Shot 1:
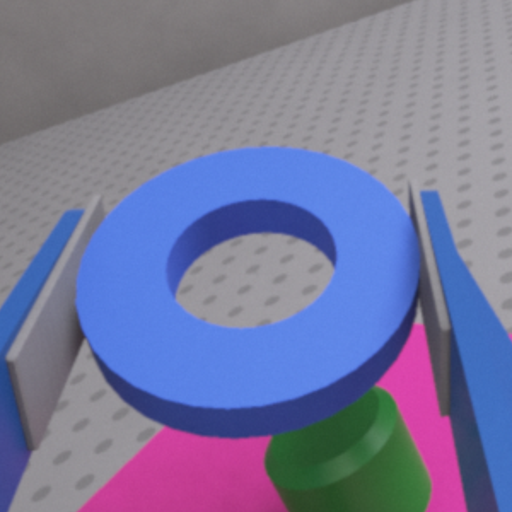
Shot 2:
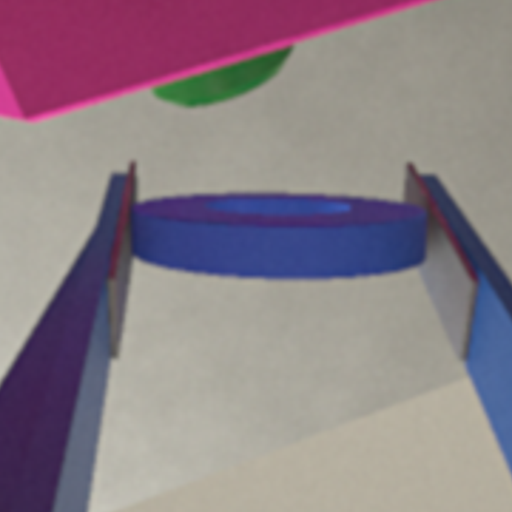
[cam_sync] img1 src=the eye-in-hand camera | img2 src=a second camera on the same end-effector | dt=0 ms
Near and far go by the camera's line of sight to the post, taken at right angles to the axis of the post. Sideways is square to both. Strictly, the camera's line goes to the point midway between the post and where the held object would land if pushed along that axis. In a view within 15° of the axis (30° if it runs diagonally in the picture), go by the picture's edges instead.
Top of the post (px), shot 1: (325, 422)
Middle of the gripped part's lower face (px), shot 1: (257, 292)
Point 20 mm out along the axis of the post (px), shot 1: (258, 293)
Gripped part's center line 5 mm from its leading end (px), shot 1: (253, 265)
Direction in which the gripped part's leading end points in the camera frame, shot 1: [-0.03, 0.74, 0.67]
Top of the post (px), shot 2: (226, 78)
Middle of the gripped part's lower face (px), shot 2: (276, 205)
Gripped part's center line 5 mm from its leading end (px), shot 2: (276, 243)
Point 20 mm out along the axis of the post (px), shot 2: (275, 217)
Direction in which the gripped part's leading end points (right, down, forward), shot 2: [0.01, -1.00, -0.08]
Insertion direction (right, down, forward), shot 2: [-0.33, -0.85, -0.41]
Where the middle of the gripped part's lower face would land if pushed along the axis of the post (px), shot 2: (230, 73)
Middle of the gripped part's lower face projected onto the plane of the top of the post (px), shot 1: (321, 416)

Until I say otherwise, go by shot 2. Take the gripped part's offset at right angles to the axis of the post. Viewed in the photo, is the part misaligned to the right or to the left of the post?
Right

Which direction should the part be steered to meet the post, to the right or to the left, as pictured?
It should be steered to the left.

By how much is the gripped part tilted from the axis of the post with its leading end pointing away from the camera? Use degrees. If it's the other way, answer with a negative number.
21

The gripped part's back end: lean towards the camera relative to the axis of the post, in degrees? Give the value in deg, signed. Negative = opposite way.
21

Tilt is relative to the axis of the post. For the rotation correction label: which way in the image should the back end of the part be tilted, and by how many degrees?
Right, 20°

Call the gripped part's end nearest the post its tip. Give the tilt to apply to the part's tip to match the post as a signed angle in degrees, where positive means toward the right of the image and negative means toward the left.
-20°

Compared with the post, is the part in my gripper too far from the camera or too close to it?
It's too far from the camera.

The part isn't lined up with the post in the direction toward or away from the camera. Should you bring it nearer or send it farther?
Nearer

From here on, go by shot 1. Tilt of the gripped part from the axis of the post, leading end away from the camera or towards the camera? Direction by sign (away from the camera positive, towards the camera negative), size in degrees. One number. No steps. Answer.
27

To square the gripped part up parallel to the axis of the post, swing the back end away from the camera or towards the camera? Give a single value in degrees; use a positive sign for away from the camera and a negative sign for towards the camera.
27
